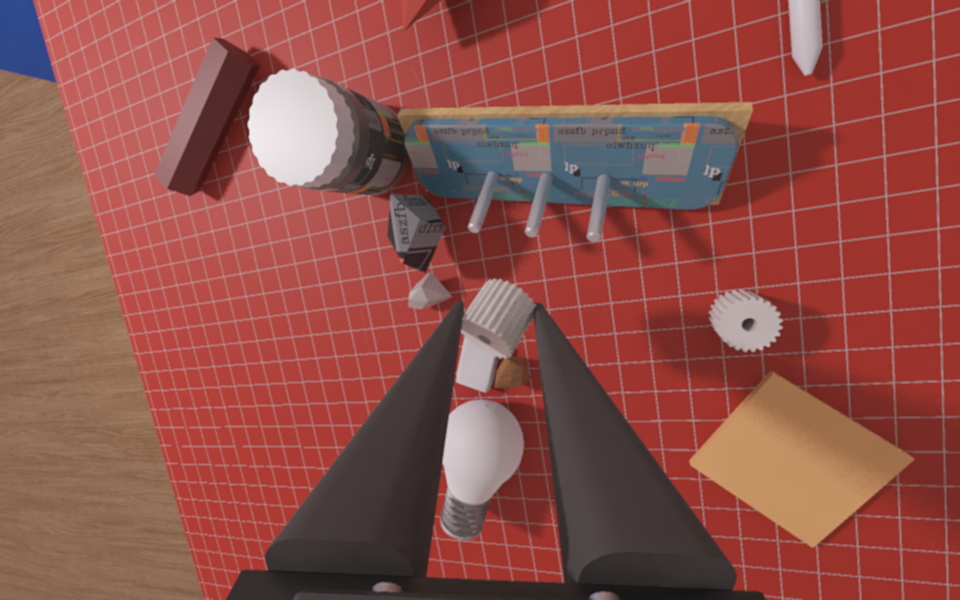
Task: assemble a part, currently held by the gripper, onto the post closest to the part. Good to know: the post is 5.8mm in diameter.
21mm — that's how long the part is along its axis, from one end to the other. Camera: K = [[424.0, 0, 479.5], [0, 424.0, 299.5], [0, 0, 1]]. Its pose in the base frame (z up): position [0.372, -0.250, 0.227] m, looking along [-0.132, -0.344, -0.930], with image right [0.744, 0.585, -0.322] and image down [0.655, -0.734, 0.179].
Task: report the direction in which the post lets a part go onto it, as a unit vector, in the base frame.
[-0.41, 0.59, -0.70]
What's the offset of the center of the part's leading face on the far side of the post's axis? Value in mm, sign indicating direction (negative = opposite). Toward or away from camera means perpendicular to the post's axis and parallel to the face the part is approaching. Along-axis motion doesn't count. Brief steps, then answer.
Leading end at x=510, y=299, post at x=531, y=233
Gap along the axis ≈ 30.9 mm
Pushed straight on, it lands at x=526, y=242
Its miss has a component of 9.6 px away from the camera
Scale that way ≈ 1.48 px/mm
Offset = 9.6 / 1.48 = 6.5 mm
=> 6.5
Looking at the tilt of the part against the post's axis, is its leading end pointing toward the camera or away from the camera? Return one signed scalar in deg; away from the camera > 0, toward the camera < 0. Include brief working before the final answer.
Leading end at x=510, y=299
20 mm back along its center line: x=486, y=337
If it were straight, that would be at x=498, y=341
The difference has a component of 0.6 px away from the camera
At about 1.11 px/mm, that's 0.6 / 1.11 = 0.5 mm
Its tail end leans asin(0.5 / 20) = 1° that way, so its leading end points toward the camera
=> -1
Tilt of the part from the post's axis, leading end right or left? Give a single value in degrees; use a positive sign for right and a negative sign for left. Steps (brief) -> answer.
Leading end at x=510, y=299
20 mm back along its center line: x=486, y=337
If it were straight, that would be at x=498, y=341
The difference has a component of 13.1 px left
At about 2.58 px/mm, that's 13.1 / 2.58 = 5.1 mm
Its tail end leans asin(5.1 / 20) = 15° that way, so its leading end points right
=> 15
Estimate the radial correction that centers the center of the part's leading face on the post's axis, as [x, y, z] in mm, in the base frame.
[0.0, 5.0, 4.3]
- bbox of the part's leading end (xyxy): [487, 281, 534, 316]
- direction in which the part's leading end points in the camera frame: [0.50, -0.74, 0.44]
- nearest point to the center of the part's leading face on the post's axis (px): x=515, y=291
